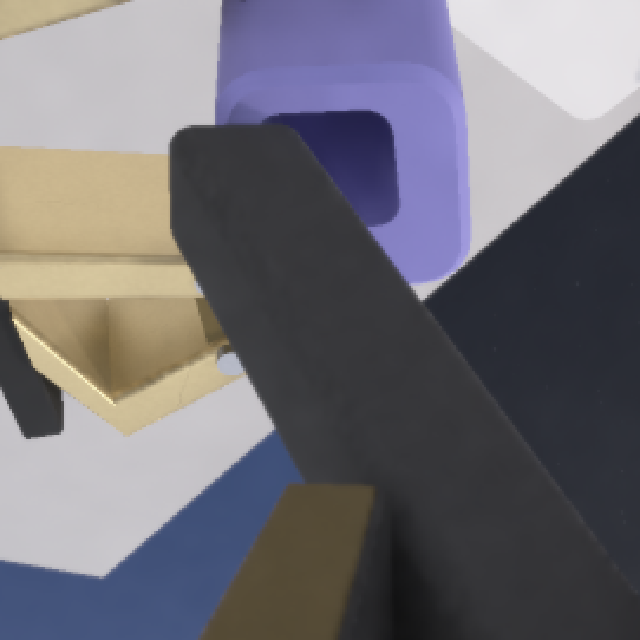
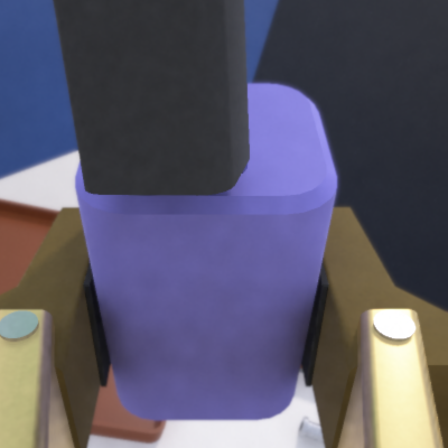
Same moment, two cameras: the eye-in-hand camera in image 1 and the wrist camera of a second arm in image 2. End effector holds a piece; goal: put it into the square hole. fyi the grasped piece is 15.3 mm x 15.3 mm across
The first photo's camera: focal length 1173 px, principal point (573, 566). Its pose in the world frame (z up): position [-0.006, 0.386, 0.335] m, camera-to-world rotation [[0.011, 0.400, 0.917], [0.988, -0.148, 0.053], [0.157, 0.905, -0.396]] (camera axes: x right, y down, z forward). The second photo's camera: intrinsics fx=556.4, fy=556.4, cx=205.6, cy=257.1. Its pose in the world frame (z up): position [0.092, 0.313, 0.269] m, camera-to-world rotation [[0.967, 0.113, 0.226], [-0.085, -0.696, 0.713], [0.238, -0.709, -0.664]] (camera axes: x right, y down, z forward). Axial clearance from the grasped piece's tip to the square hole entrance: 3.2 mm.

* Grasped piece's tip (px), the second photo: (171, 171)
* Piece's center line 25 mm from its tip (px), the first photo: (308, 302)
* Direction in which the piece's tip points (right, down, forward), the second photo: [0.07, 0.90, 0.42]
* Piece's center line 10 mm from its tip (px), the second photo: (161, 72)
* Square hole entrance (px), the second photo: (182, 141)
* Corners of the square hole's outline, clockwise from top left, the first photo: (250, 115), (391, 108), (402, 224), (273, 232)
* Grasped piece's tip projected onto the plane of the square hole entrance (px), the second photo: (172, 195)
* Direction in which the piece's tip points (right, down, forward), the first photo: [-0.47, -0.66, 0.58]

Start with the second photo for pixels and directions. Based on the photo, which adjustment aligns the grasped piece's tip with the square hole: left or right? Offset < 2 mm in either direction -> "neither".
neither

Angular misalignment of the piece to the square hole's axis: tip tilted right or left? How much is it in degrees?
3° right

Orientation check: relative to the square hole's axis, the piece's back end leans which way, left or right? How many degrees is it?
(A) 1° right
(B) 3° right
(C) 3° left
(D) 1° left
C

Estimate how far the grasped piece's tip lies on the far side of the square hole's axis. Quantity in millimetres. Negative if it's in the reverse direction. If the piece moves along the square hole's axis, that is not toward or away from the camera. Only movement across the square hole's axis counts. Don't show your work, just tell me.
-10.7

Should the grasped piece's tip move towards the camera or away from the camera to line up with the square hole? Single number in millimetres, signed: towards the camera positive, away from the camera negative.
-10.7

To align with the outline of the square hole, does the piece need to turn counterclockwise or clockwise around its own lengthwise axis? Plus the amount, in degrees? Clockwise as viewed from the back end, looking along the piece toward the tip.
12° counterclockwise

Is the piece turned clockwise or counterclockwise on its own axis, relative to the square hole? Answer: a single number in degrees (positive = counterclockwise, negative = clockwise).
-12
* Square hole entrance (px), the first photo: (330, 172)

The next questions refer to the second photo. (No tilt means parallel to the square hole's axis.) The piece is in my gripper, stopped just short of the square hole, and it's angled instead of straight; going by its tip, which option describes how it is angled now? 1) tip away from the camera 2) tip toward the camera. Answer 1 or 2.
2

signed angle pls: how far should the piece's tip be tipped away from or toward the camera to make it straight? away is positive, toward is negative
+19°
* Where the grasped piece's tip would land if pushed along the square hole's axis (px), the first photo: (237, 172)
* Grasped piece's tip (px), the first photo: (236, 188)
